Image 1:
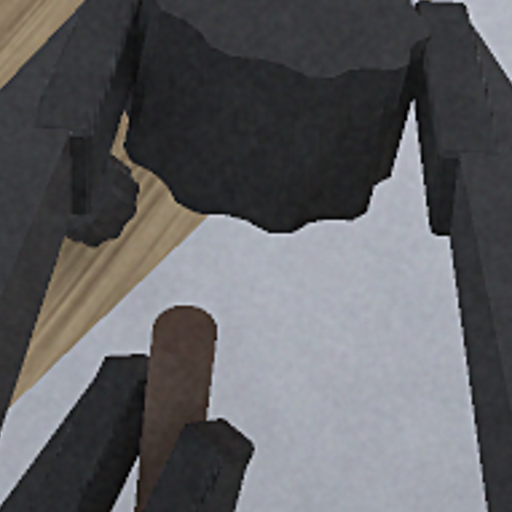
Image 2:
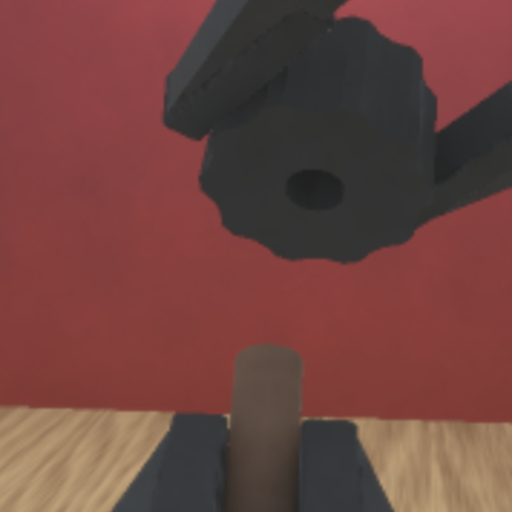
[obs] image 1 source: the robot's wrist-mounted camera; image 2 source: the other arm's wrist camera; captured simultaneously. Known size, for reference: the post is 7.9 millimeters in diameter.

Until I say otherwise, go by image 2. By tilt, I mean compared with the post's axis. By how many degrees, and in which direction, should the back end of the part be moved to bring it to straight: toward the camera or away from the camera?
4°, toward the camera
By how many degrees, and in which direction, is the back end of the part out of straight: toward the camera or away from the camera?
4°, away from the camera
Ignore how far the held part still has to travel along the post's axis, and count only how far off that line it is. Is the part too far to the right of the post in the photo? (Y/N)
Y
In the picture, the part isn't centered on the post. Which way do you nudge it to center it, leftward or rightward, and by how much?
Leftward, 5 mm
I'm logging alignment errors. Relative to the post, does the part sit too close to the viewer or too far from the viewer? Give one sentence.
It sits too far from the viewer.
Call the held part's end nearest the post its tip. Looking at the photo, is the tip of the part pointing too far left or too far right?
It's pointing too far left.
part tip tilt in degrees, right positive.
-4
